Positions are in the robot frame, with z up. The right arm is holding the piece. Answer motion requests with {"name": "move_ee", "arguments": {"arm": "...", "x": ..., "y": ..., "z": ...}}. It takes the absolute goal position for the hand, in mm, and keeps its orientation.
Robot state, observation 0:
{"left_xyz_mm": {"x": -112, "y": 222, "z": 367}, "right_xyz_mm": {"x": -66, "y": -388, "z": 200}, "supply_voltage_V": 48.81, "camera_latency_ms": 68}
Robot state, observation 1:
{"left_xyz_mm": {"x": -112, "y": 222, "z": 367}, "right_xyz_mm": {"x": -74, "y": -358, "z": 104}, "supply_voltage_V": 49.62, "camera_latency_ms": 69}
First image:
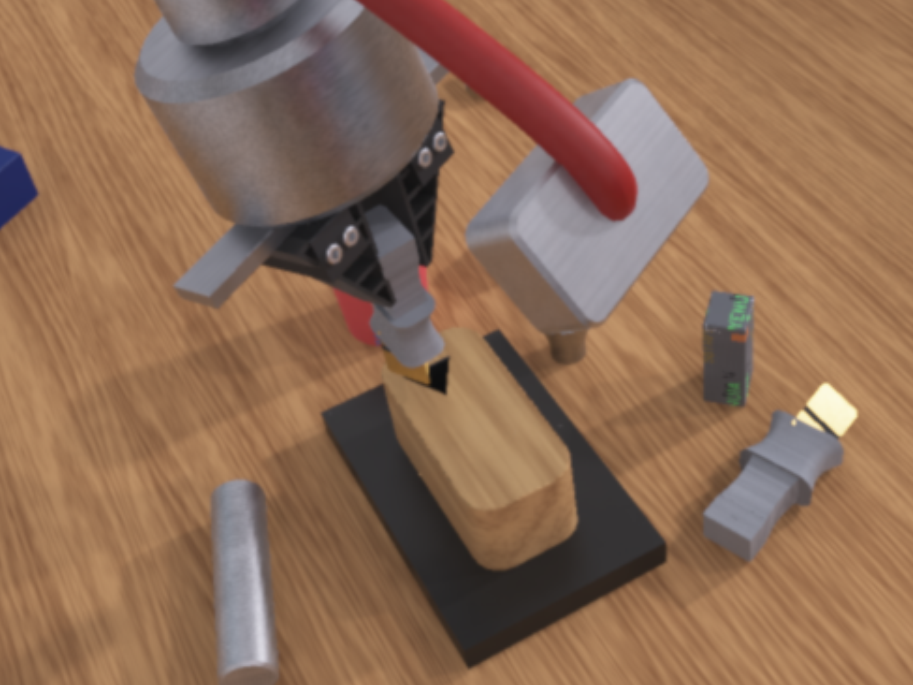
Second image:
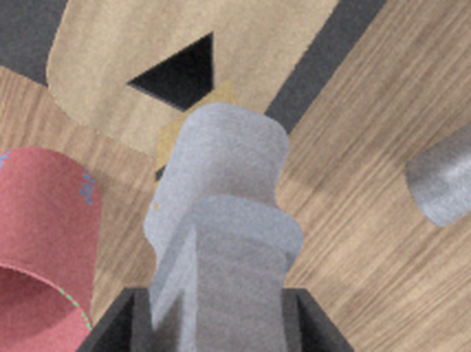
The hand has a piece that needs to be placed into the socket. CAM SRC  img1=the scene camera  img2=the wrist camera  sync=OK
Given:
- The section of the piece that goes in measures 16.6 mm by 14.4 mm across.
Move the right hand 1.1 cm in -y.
{"name": "move_ee", "arguments": {"arm": "right", "x": -74, "y": -369, "z": 104}}
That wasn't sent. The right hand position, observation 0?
{"x": -66, "y": -388, "z": 200}
